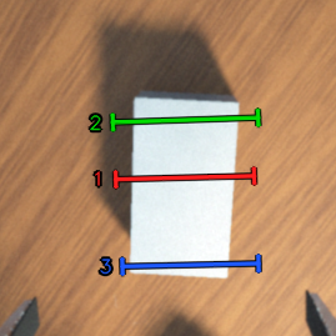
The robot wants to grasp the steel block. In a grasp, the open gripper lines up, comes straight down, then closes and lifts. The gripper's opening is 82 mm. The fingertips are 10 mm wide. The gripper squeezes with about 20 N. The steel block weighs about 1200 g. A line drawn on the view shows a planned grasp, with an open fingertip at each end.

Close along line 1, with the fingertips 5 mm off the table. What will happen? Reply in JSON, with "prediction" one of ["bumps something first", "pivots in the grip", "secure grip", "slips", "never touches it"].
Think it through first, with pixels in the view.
Open fingertips: (115, 179) and (254, 175)
Way in: clear.
The fingers overlap it by 23 mm from their tips.
Width at the pads: 54 mm
Once gripped, the pads press on it about 5° from head-on.
Weight: about 1200 g
Center of mass: (183, 182), 1 mm horizontally from the middle of where it's gripped
The pads can hold that.
Answer: {"prediction": "secure grip"}
